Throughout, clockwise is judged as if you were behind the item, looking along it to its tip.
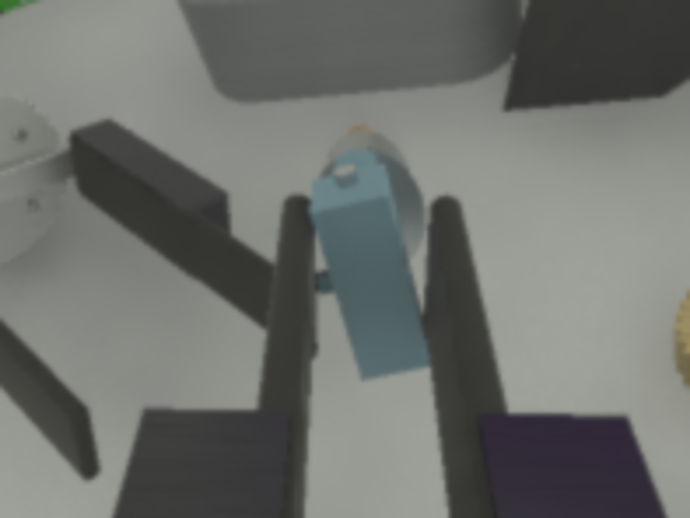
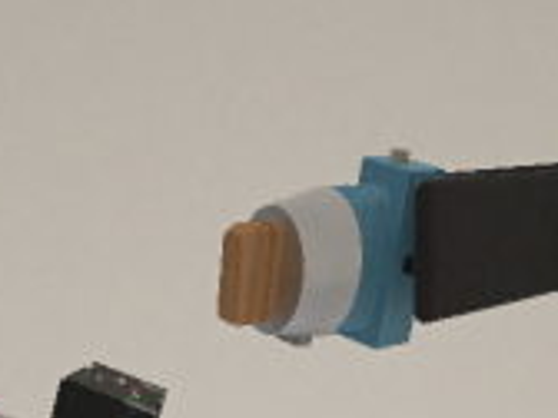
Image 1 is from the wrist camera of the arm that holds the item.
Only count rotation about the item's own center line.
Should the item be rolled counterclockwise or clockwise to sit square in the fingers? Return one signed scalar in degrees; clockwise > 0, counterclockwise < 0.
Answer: 15
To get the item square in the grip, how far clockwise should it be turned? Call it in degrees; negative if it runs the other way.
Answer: 15
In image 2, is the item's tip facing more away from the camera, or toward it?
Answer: Toward
